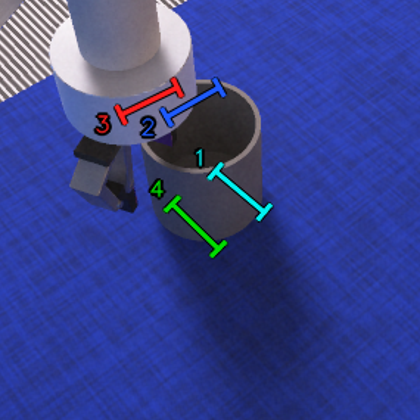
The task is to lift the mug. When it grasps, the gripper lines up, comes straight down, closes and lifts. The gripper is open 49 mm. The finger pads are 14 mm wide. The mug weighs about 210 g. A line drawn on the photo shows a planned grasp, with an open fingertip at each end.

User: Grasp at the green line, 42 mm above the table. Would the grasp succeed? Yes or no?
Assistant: No
